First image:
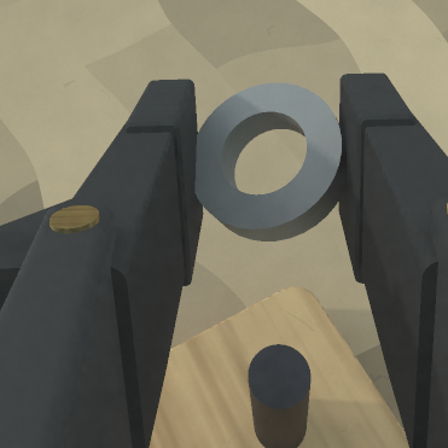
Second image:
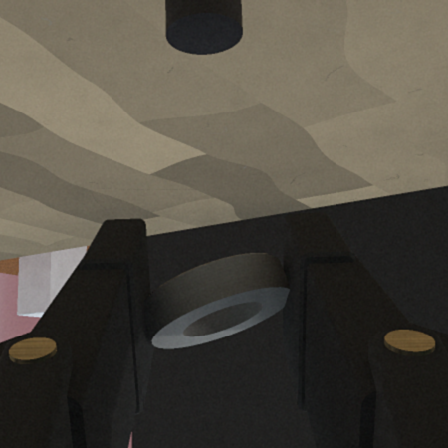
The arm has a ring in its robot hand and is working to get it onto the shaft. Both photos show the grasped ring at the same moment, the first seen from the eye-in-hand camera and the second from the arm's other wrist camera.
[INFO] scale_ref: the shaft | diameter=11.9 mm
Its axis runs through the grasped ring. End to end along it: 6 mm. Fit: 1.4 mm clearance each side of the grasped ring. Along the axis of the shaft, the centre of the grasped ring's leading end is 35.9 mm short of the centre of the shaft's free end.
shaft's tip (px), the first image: (279, 375)
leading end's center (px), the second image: (210, 286)
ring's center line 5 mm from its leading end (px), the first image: (265, 155)
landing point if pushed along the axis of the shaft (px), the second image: (205, 98)
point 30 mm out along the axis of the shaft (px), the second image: (209, 224)
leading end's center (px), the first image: (275, 167)
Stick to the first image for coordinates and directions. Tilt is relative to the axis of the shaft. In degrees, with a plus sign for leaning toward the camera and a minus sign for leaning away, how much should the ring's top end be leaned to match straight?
-10°
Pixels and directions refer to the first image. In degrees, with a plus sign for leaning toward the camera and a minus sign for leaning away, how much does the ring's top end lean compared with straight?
+10°
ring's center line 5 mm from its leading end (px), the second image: (220, 312)
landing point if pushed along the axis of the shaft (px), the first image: (276, 266)
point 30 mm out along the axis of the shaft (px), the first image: (278, 309)
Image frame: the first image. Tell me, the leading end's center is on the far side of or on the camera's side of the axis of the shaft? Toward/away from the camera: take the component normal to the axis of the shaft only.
far side
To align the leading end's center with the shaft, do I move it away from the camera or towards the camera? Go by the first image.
towards
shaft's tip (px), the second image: (204, 35)
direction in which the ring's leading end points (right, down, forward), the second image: [-0.31, -0.87, 0.37]
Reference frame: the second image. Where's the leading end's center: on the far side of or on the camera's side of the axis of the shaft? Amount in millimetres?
22.3 mm to the far side
